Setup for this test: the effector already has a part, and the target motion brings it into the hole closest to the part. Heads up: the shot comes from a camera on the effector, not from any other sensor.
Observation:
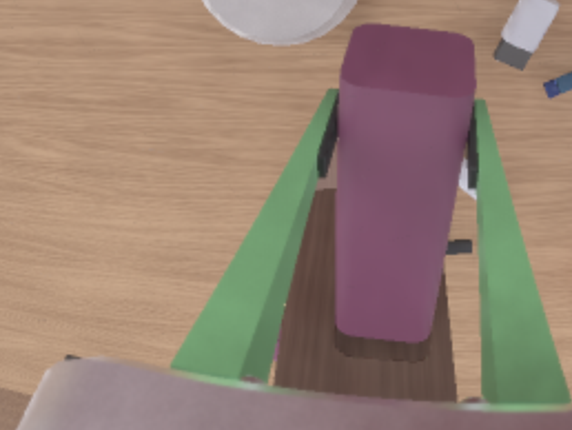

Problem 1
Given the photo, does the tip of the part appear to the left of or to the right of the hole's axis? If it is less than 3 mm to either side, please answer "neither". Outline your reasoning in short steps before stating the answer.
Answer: Tip at [385, 301], hole at [383, 322]
Gap along the axis ≈ 11.0 mm
Pushed straight in, it lands at [382, 318]
Its miss has a component of 0.7 px to the left
Scale that way ≈ 2.35 px/mm
Offset = 0.7 / 2.35 = 0.3 mm
Answer: neither
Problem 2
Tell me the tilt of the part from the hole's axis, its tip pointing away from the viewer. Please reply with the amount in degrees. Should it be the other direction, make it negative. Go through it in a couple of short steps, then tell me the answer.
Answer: If it were straight, the part would be seen about 42° from end-on
It's seen about 37° from end-on
Its tail end leans 42 - 37 = 5° toward the viewer, so its tip points away from the viewer
Answer: 5
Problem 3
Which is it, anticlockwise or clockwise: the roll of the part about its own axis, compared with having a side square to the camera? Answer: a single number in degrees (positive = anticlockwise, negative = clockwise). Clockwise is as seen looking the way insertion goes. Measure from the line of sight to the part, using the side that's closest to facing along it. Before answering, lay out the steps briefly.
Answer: Across its tip, its midline runs from [339, 296] to [431, 306]
Square to the camera, that would run from [339, 296] to [432, 306]
So it's rolled about 1° clockwise
Answer: -1
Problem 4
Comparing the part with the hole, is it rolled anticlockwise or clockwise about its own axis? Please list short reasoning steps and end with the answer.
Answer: Across its tip, its midline runs from [339, 296] to [431, 306]
Matched to the hole, that would run from [339, 299] to [431, 303]
So it's rolled about 4° clockwise
Answer: clockwise
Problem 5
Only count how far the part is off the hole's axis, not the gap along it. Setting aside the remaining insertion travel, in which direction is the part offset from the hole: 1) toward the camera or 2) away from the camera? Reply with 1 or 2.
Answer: 2
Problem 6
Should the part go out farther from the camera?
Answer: No
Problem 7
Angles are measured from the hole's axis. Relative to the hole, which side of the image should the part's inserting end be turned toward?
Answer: Left
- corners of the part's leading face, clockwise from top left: [345, 262], [433, 272], [430, 344], [333, 333]
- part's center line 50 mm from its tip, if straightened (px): [401, 212]
